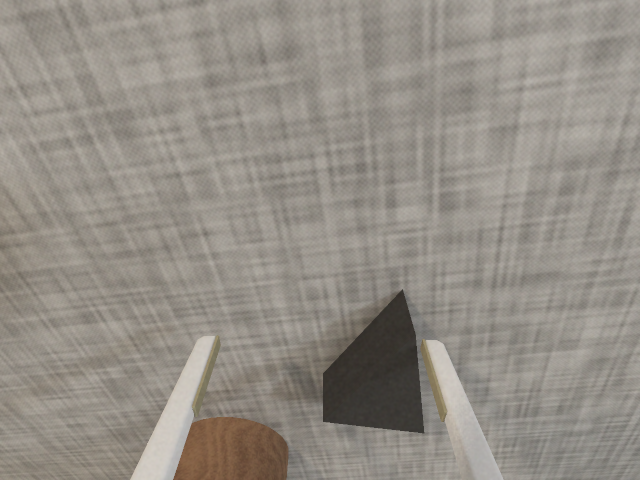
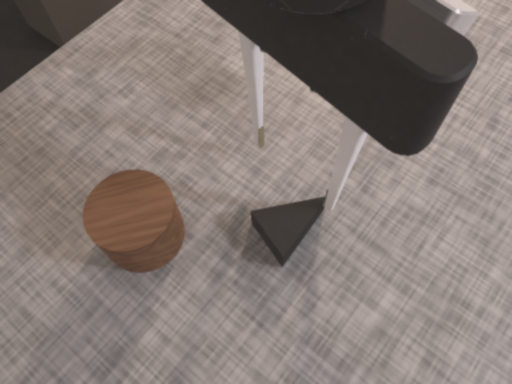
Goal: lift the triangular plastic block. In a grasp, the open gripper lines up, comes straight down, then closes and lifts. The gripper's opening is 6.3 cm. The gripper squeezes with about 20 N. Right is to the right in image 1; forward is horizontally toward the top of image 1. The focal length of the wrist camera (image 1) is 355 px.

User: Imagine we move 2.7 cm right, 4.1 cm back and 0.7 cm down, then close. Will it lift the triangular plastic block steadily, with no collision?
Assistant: Yes.

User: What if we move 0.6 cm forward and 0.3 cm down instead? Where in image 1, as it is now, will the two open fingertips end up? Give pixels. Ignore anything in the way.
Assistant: [219, 320] and [422, 323]

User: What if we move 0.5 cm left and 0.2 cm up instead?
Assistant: [203, 345] and [407, 349]
